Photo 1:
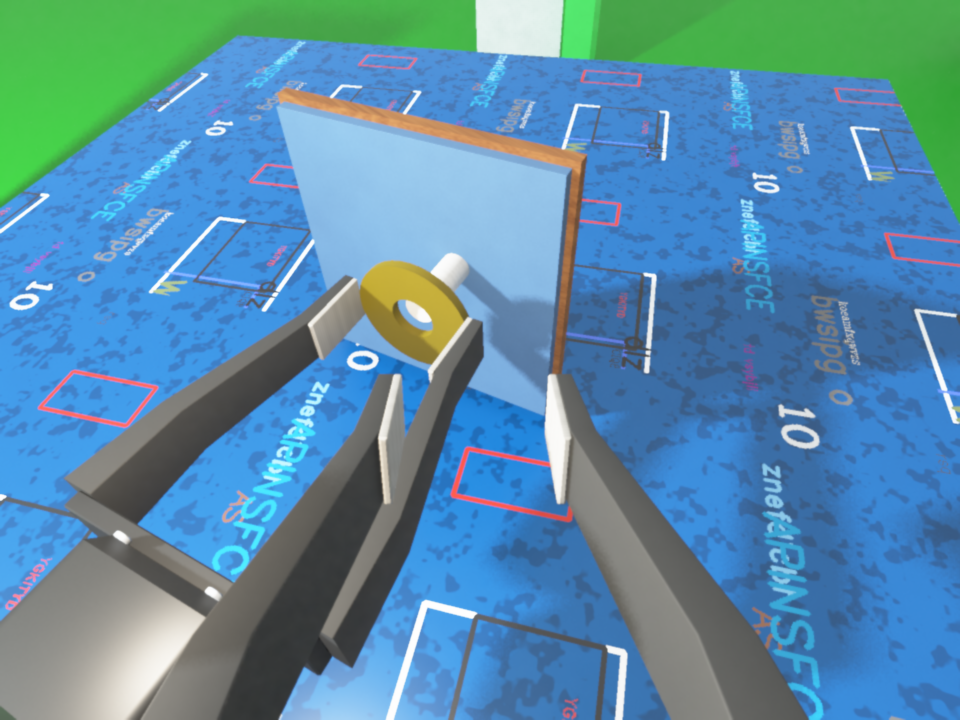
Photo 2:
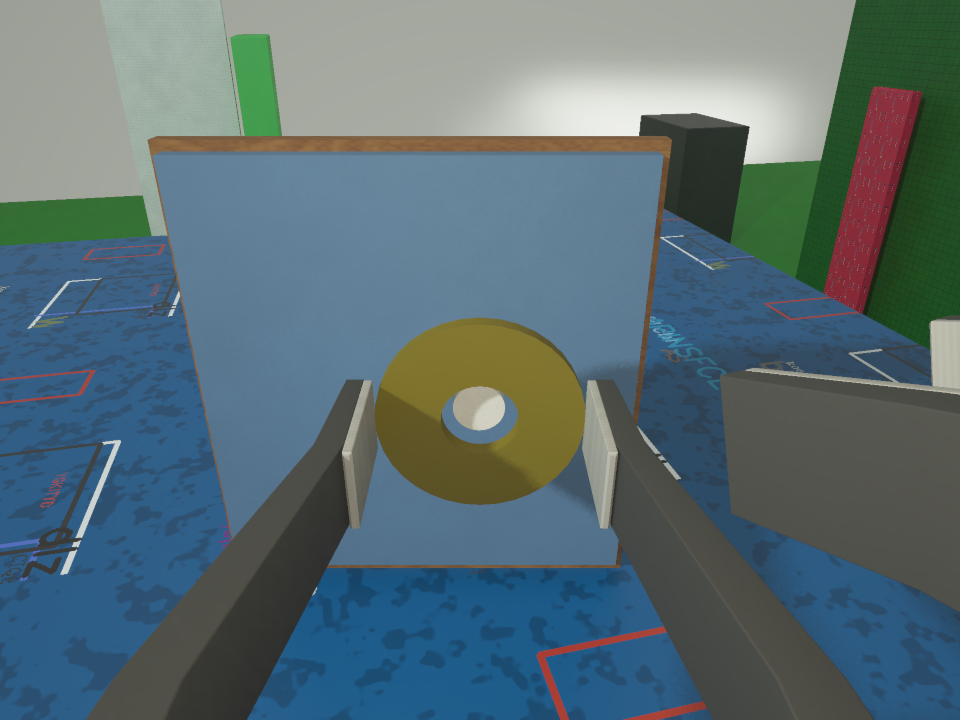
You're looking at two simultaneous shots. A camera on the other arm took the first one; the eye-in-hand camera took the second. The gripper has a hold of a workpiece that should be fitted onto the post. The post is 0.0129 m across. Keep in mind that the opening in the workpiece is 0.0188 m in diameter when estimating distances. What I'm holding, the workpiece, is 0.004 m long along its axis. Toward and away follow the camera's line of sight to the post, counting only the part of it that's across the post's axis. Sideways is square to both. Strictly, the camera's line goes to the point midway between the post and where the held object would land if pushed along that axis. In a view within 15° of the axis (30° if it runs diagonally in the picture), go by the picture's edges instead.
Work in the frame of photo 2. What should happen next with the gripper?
It's lined up and straight, so slide it straight on.
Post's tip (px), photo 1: (419, 309)
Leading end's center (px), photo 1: (417, 312)
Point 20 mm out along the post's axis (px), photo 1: (392, 341)
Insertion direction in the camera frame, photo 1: [0.46, -0.66, 0.59]
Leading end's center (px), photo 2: (480, 411)
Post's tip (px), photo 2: (478, 408)
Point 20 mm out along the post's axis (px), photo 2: (478, 454)
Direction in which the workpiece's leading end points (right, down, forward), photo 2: [0.00, -0.45, 0.89]
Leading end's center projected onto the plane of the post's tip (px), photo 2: (480, 408)
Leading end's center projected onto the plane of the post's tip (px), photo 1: (420, 309)
